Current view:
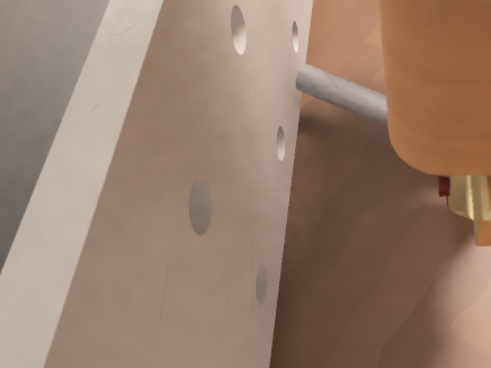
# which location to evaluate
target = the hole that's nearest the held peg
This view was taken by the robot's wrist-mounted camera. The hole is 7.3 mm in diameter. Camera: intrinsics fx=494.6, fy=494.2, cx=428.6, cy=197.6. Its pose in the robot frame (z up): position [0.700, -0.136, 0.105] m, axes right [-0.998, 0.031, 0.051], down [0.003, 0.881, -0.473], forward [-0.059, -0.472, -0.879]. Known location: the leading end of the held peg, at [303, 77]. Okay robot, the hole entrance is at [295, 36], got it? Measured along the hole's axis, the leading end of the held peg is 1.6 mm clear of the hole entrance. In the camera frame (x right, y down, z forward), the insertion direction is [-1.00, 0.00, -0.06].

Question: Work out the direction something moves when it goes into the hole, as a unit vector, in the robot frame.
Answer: [1.00, 0.00, 0.00]
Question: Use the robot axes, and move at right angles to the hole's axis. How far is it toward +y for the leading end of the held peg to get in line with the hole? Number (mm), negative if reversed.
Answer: -7.8
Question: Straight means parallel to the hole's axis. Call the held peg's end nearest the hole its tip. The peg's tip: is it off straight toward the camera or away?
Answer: Away, by 19°.
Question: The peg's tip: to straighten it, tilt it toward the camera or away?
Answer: Toward, by 19°.
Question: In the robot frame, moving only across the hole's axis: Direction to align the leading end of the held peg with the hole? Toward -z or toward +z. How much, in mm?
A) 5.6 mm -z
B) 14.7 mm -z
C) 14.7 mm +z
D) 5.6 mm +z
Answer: D
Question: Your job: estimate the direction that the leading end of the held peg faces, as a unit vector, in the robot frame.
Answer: [0.90, -0.44, 0.00]
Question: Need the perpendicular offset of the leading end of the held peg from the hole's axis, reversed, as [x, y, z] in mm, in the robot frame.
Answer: [0.0, -7.8, 5.6]
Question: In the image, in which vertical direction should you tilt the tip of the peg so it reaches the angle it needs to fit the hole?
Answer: Down
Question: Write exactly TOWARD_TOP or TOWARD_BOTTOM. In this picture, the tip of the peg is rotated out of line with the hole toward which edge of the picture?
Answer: TOWARD_TOP
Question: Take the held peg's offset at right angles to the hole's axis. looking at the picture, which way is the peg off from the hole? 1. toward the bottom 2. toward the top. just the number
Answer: 1
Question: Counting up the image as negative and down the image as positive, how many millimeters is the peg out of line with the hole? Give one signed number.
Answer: +9.5 mm
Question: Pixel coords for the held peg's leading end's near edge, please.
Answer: [296, 76]
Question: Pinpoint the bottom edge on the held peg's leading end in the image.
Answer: [300, 90]
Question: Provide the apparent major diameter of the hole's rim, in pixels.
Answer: 32 px
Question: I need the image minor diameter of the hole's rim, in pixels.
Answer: 6 px
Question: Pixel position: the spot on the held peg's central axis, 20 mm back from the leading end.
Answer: [376, 107]
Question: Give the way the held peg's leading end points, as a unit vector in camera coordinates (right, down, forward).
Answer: [-0.91, -0.39, 0.16]
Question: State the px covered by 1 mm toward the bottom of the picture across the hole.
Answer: 4.4
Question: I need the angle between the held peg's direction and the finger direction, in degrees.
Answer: 91°
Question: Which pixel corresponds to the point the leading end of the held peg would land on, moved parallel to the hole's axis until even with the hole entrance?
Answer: [296, 77]
